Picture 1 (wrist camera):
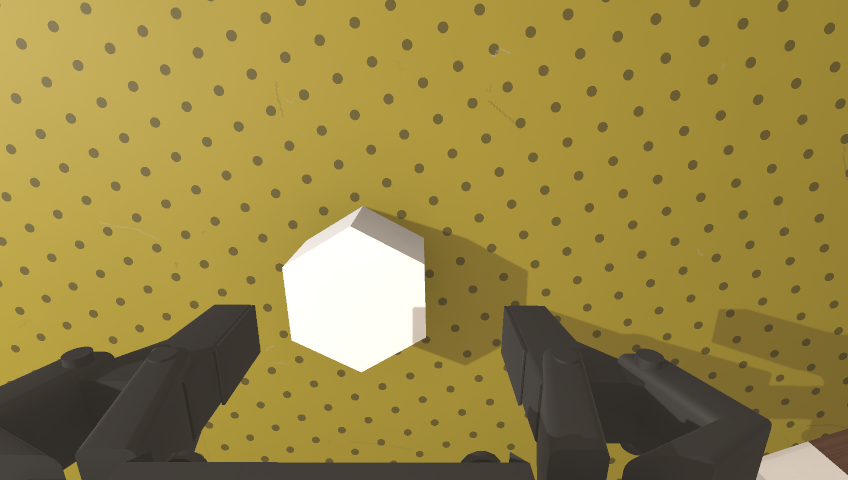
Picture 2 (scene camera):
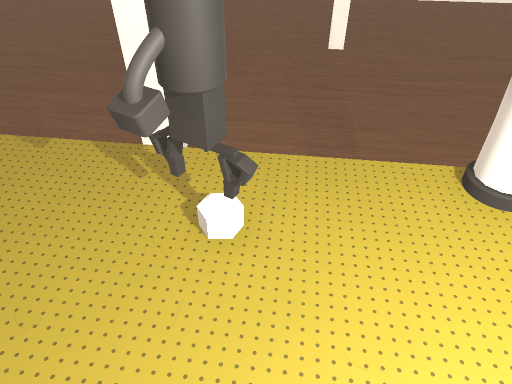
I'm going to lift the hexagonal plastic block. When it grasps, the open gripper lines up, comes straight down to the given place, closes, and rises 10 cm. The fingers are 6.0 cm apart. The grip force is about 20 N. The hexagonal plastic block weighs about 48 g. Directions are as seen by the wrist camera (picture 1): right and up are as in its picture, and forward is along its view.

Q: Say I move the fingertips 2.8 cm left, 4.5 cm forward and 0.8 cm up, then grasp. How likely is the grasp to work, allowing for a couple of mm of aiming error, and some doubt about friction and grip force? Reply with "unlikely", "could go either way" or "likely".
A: unlikely

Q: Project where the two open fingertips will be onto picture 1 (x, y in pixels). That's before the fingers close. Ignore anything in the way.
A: (228, 278) and (398, 279)

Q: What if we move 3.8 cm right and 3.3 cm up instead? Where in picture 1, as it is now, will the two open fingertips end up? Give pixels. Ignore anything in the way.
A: (412, 194) and (656, 195)

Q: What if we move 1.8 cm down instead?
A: (258, 400) and (502, 401)

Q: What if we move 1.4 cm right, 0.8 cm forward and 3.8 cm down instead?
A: (322, 465) and (550, 465)

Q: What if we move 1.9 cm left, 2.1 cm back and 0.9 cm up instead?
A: (116, 302) and (423, 303)
